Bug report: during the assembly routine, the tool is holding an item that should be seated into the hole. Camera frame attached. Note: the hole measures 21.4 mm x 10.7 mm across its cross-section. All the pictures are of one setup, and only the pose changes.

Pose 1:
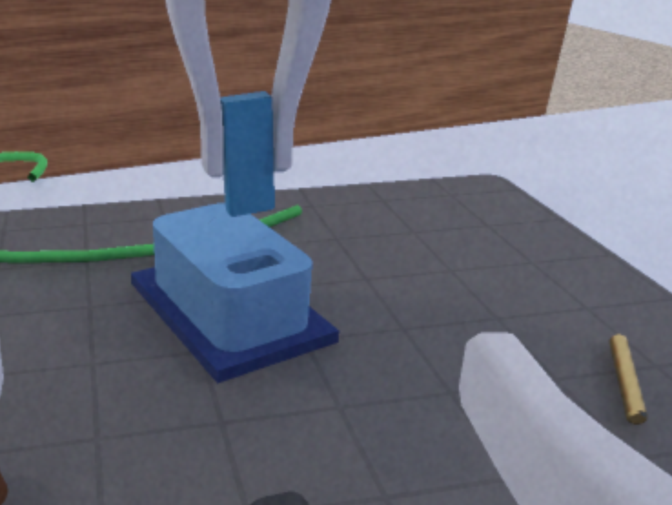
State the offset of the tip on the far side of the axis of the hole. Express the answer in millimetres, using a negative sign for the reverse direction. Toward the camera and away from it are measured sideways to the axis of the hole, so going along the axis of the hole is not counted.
+2.5
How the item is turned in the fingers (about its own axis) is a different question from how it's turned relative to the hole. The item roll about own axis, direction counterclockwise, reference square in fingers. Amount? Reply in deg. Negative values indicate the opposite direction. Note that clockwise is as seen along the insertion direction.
+2.6
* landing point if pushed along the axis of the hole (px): [249, 257]
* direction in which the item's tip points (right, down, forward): [0.06, 0.83, 0.56]

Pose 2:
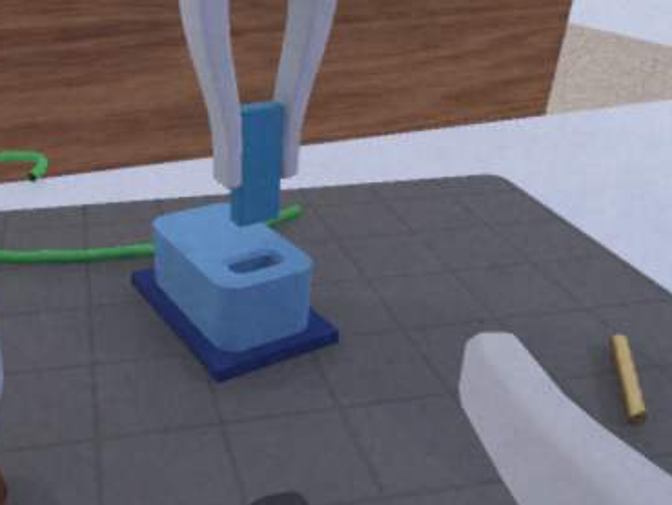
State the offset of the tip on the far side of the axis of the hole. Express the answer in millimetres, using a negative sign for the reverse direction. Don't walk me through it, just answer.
0.0
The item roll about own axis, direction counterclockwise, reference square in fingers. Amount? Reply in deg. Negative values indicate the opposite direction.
0.0
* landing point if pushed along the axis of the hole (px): [253, 260]
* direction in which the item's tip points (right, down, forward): [0.00, 0.85, 0.53]

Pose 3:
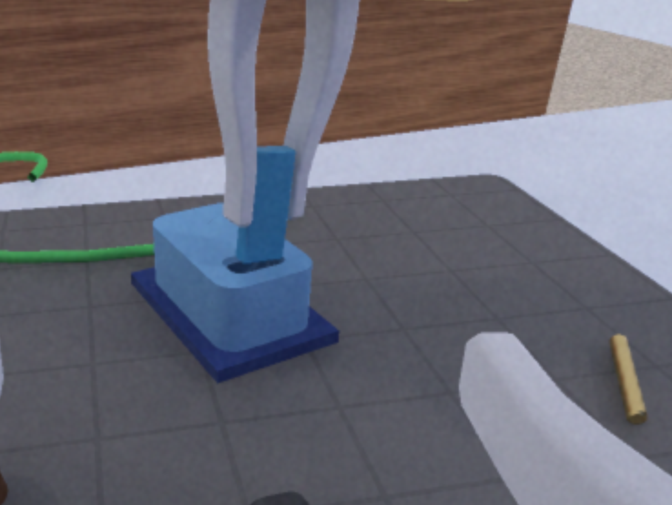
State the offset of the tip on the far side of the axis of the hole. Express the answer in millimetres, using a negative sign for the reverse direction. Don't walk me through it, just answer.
-0.3
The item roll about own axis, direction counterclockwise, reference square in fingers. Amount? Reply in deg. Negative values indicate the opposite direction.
-5.8
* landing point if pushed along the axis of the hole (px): [258, 261]
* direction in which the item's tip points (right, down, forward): [-0.08, 0.90, 0.43]

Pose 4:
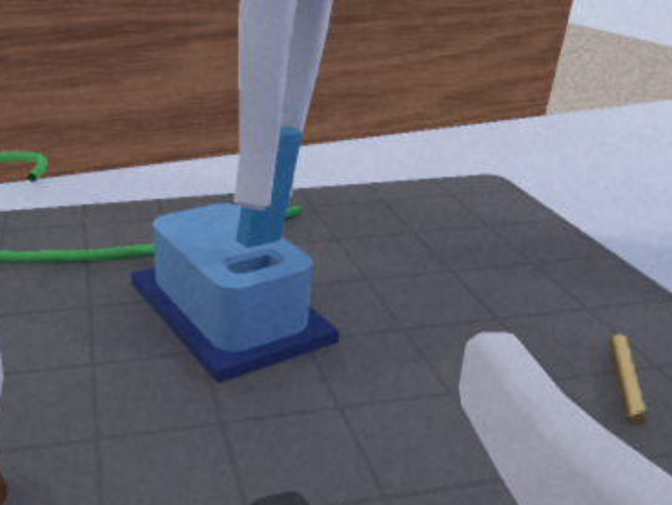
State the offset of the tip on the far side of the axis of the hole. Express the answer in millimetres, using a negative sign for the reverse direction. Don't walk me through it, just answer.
-2.2
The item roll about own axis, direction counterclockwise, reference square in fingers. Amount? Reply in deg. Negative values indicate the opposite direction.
-27.0
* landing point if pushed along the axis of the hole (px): [257, 263]
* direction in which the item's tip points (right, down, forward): [-0.14, 0.86, 0.50]

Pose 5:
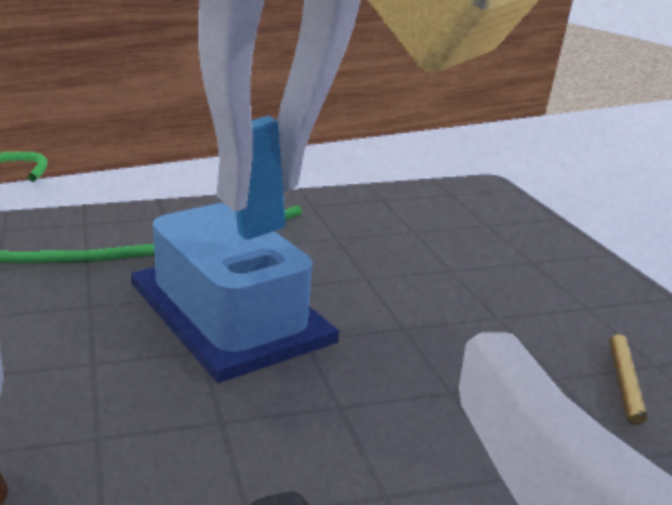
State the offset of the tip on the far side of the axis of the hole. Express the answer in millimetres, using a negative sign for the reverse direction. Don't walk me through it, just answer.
+4.3
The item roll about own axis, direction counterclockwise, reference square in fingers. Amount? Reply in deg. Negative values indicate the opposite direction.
-12.4
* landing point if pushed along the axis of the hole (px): [261, 256]
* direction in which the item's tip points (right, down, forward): [0.11, 0.81, 0.58]

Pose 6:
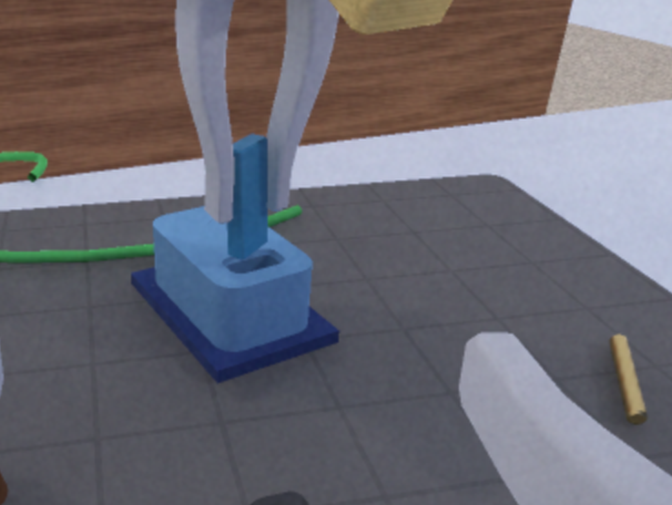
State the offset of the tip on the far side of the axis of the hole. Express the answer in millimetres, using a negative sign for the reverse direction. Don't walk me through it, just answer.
+0.9
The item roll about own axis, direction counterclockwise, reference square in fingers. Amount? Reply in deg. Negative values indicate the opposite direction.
+26.1
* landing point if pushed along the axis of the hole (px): [247, 259]
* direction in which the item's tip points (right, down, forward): [0.03, 0.84, 0.54]
